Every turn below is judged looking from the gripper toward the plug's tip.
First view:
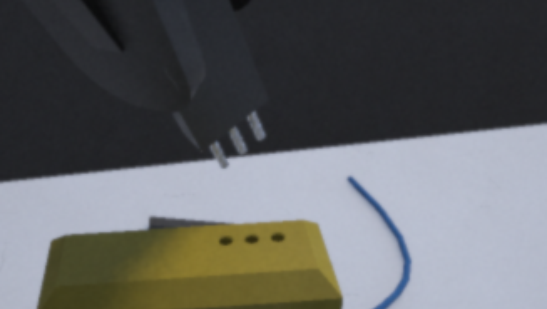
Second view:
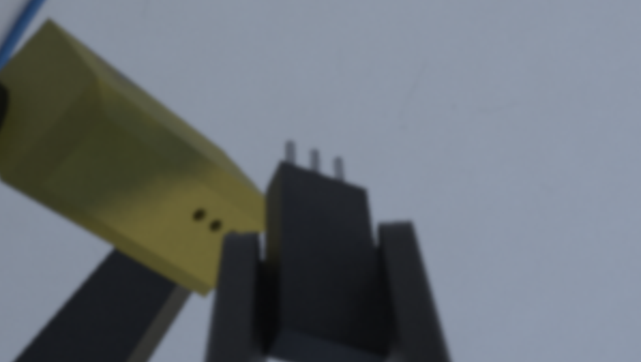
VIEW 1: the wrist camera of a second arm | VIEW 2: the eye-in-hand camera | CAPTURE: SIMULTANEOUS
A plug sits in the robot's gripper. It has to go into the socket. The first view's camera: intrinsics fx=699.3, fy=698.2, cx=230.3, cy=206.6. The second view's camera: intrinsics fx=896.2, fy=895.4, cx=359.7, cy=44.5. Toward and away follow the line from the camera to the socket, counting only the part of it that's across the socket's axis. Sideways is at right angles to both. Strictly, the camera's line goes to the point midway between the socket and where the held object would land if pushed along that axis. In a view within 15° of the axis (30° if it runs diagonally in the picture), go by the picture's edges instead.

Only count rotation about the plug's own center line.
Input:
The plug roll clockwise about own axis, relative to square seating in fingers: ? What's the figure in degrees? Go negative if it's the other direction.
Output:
26.5

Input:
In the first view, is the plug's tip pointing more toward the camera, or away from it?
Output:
Away
